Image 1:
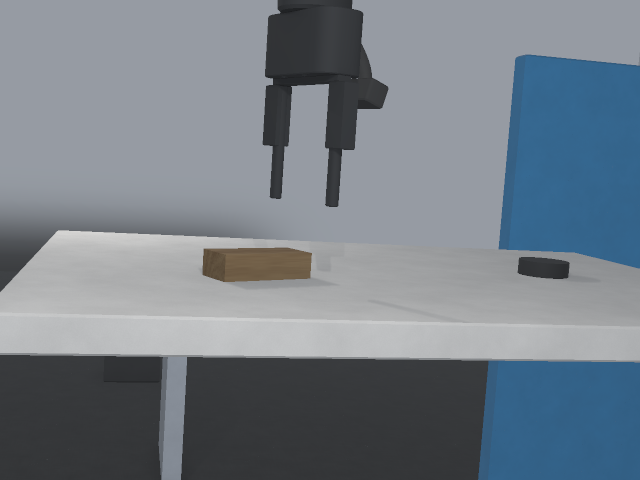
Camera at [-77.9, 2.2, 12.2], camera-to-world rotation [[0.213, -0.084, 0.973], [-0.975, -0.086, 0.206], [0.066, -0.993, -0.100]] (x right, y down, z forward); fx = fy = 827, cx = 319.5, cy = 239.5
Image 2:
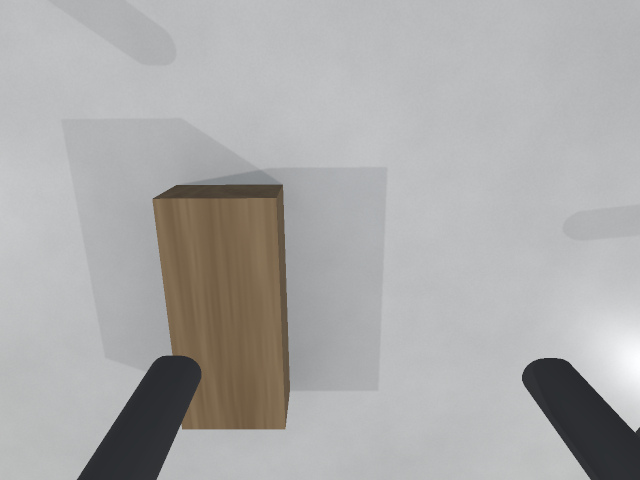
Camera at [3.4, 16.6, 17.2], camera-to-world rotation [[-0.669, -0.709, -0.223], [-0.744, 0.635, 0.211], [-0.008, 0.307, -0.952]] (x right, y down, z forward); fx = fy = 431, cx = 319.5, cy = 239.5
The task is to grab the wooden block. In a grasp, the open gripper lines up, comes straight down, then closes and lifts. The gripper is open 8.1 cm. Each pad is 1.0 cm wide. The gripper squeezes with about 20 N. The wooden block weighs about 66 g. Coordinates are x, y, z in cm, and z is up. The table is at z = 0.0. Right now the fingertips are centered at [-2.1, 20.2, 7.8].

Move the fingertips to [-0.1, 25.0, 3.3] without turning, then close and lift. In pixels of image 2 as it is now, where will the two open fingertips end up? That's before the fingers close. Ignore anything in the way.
[106, 335] and [326, 337]

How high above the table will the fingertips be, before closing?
3.3 cm

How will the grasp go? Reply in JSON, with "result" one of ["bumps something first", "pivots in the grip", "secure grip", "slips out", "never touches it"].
{"result": "never touches it"}

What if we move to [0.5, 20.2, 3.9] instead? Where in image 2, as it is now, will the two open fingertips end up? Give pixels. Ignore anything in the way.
[175, 248] and [423, 249]

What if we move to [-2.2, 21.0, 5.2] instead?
[210, 335] and [465, 337]

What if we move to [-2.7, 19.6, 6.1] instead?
[246, 337] and [523, 339]

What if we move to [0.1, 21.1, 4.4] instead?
[161, 278] and [412, 280]

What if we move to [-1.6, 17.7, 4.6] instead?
[274, 250] and [534, 251]

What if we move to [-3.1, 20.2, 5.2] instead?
[246, 341] and [502, 343]
